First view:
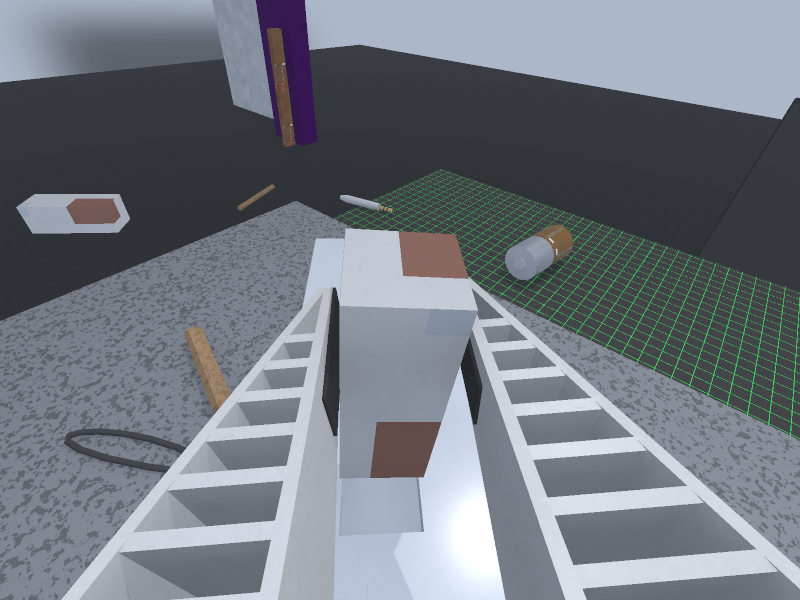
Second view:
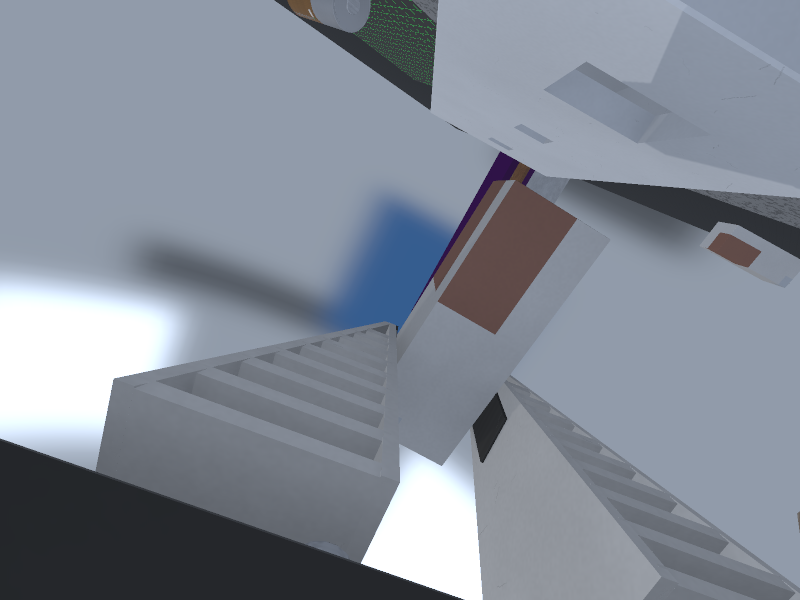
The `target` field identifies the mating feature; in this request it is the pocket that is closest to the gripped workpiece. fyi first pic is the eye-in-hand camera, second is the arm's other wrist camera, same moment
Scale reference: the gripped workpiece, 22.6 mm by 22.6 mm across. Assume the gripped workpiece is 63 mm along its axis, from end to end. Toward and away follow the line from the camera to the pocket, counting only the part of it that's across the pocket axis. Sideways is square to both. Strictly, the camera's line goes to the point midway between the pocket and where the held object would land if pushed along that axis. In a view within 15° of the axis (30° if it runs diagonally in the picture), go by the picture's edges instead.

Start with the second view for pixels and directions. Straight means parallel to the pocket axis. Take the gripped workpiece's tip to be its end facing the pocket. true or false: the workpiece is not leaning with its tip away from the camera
false
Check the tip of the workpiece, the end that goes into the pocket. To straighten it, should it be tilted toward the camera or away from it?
Toward the camera
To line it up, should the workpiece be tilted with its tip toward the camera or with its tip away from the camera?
Tilt it 4° with its tip toward the camera.
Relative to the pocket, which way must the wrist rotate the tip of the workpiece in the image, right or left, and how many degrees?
Left, 2 degrees
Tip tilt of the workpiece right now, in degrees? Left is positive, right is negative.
-2°
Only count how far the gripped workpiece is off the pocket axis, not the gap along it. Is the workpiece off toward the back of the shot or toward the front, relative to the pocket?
Toward the back
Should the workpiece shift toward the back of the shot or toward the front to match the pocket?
Toward the front
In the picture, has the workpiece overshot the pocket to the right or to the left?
It has overshot to the left.
